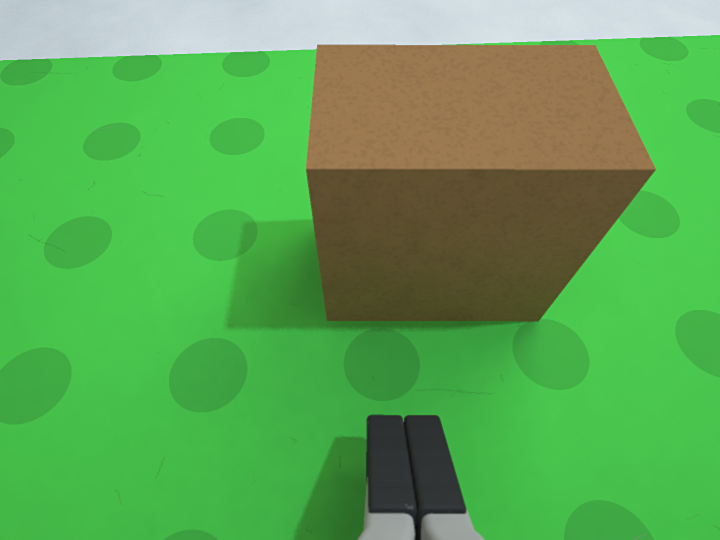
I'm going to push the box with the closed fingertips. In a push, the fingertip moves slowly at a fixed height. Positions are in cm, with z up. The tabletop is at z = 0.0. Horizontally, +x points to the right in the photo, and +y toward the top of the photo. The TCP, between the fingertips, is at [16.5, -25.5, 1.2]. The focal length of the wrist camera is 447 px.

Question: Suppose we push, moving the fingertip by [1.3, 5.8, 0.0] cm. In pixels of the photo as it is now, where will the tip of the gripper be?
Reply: [436, 243]

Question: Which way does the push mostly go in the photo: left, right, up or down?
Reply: up

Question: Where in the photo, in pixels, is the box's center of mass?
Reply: [442, 201]

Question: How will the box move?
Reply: It slides along with almost no turn.

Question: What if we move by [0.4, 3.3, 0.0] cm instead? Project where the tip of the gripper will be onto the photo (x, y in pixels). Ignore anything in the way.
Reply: [410, 318]
